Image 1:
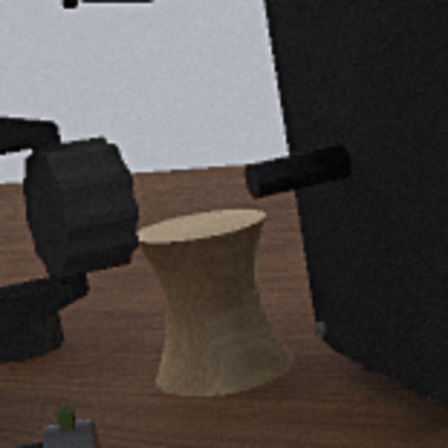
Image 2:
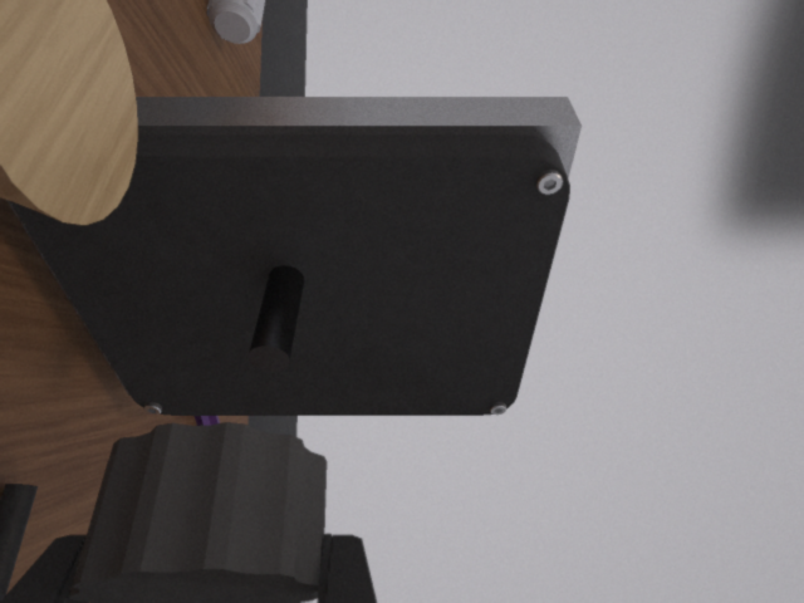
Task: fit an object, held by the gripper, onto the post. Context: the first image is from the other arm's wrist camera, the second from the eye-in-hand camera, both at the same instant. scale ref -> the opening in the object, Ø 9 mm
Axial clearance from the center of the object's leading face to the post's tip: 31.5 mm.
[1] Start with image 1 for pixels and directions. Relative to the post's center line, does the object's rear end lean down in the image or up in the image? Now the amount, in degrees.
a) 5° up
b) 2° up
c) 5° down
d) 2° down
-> b

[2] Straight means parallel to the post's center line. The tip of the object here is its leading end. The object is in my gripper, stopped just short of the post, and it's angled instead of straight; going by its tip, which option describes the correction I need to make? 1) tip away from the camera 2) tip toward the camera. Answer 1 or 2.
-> 2

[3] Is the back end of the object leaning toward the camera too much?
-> Yes

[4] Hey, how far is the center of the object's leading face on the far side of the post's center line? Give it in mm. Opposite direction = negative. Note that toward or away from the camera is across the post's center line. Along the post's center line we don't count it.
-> 13.0

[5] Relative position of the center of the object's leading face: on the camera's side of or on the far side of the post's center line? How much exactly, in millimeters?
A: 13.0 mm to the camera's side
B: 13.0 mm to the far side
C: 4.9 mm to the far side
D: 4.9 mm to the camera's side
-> B

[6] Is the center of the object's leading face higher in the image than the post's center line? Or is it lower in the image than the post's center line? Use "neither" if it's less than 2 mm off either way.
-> Higher

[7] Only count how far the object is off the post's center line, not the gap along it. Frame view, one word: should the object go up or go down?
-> down
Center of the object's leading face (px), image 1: (112, 201)
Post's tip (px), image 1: (252, 181)
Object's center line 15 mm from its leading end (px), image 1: (54, 211)
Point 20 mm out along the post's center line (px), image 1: (174, 199)
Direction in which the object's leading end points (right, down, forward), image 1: [0.87, -0.15, 0.47]
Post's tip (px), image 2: (268, 359)
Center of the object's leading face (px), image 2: (222, 466)
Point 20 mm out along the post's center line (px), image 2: (250, 443)
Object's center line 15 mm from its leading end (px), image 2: (205, 574)
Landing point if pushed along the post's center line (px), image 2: (260, 316)
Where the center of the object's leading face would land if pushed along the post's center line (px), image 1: (231, 175)

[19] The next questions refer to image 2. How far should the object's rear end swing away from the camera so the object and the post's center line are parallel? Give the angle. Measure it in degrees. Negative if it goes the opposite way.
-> -6
